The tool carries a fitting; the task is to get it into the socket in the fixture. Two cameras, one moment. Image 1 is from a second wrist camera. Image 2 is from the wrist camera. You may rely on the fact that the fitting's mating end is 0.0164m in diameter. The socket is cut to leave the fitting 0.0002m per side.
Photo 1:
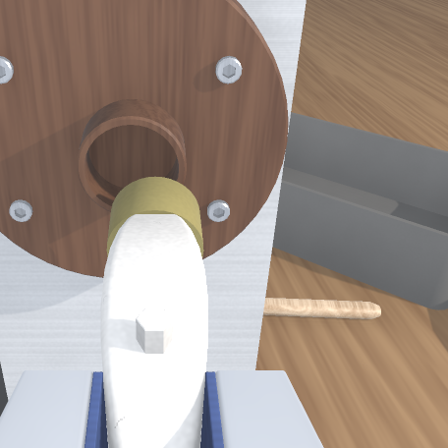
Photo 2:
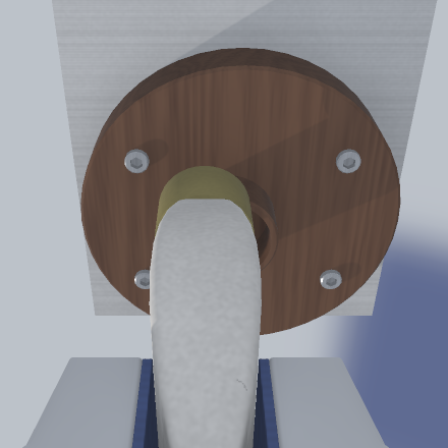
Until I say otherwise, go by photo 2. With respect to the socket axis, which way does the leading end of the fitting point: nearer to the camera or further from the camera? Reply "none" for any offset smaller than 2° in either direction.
further

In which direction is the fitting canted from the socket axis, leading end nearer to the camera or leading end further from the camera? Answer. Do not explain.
further

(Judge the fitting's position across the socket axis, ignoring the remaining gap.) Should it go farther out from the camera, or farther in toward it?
Farther out from the camera, 9 mm.

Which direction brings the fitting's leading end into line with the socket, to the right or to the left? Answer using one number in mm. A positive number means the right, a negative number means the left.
+4

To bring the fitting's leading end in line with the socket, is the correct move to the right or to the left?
right
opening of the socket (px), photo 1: x=131, y=169
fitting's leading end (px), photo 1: x=155, y=213
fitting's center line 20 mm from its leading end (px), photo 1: x=155, y=283
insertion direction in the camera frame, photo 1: [0.00, -0.56, 0.83]
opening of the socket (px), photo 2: x=226, y=242
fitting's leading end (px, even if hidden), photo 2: x=204, y=205
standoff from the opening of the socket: 1 mm
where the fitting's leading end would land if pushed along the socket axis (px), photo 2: x=204, y=203
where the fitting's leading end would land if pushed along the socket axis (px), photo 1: x=155, y=212
